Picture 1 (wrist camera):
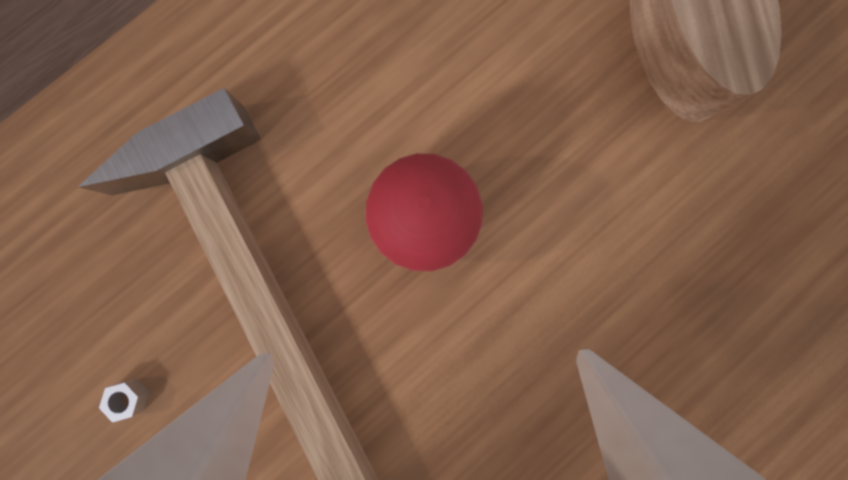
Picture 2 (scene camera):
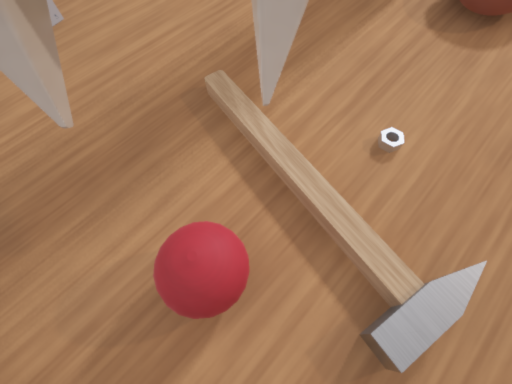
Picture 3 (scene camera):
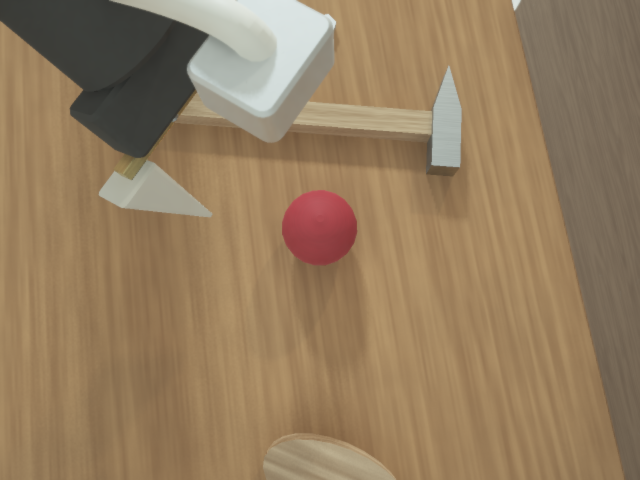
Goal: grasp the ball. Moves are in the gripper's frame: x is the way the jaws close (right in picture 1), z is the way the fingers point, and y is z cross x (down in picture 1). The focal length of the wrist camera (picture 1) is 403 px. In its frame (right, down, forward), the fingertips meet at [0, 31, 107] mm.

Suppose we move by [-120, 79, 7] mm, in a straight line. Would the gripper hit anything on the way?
No

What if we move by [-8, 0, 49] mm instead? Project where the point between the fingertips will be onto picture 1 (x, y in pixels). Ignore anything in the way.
[402, 247]

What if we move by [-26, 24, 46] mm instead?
[359, 299]
